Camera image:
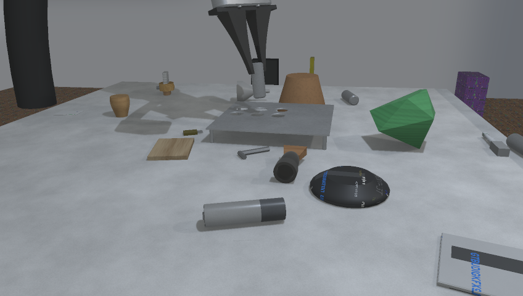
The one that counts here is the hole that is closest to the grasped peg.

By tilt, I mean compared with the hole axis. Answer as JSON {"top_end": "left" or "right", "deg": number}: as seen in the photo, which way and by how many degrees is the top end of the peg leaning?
{"top_end": "left", "deg": 5}
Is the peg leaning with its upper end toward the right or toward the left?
Its upper end is leaning toward the left.
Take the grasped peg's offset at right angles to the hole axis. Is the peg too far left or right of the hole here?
right
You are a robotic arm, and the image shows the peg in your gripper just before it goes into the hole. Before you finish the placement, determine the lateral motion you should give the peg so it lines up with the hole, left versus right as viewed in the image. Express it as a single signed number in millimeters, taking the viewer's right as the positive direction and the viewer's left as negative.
-4.3 mm
